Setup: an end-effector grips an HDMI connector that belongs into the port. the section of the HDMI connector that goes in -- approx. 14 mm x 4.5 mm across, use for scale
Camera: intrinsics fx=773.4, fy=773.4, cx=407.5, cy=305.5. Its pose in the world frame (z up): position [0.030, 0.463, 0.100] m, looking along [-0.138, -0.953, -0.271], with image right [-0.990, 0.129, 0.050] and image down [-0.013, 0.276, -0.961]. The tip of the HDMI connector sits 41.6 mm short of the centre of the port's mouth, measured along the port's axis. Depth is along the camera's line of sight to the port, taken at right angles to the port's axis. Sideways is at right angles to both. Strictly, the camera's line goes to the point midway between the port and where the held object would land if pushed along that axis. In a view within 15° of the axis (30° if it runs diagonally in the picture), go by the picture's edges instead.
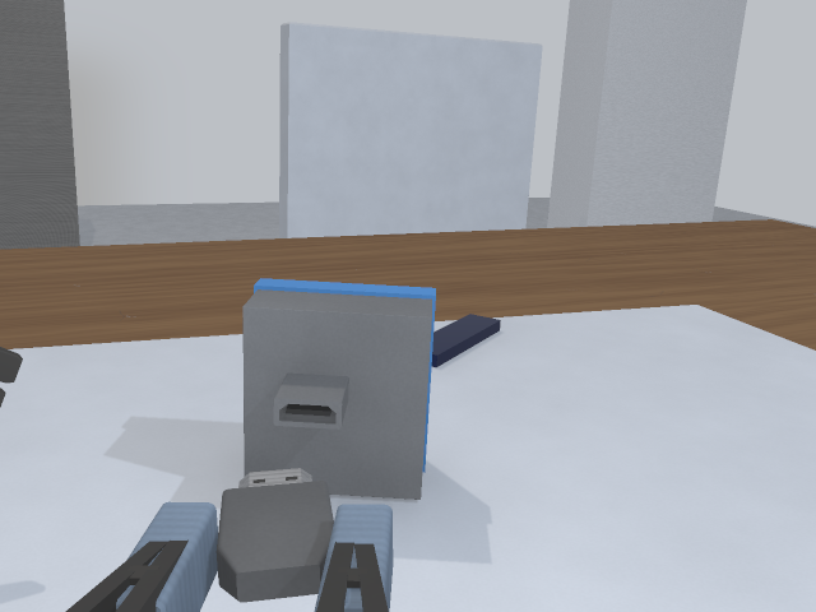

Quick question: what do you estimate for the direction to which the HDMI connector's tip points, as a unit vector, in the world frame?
[0.05, -1.00, -0.02]
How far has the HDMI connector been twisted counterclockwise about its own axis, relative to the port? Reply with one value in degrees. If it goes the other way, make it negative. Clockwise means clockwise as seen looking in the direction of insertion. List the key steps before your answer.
Across its tip, its midline runs from [239, 483] to [311, 476]
Matched to the port, that would run from [239, 481] to [311, 478]
So it's rolled about 3° counterclockwise
So: +3
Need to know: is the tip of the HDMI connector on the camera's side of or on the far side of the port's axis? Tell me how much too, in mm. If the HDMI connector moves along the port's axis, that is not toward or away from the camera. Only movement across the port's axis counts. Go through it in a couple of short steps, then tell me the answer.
Tip at [275, 480], port at [307, 413]
Gap along the axis ≈ 41.6 mm
Pushed straight in, it lands at [307, 398]
Its miss has a component of 14.6 px towards the camera
Scale that way ≈ 3.71 px/mm
Offset = 14.6 / 3.71 = 3.9 mm
So: camera's side, 3.9 mm
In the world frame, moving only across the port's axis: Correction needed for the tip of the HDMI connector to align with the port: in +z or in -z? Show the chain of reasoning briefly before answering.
Move right ≈ 1.3 mm, along [-0.94, 0.15, -0.32]
Move away from the camera ≈ 3.9 mm, along [0.31, -0.05, -0.95]
z: 1.3 × -0.32 + 3.9 × -0.95 = -4.1 mm
So: -z
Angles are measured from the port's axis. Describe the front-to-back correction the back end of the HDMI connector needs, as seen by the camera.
Leaning away from the camera
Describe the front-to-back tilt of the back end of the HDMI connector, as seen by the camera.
Leaning toward the camera
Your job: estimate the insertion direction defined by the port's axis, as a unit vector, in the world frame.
[-0.16, -0.99, 0.00]
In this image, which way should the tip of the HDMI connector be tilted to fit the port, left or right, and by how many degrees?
Right, 11 degrees
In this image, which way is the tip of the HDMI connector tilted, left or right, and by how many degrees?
Left, 11 degrees
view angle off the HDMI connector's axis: 27°
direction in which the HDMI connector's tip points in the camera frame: [-0.18, -0.25, 0.95]
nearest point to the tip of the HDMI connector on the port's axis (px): [275, 499]
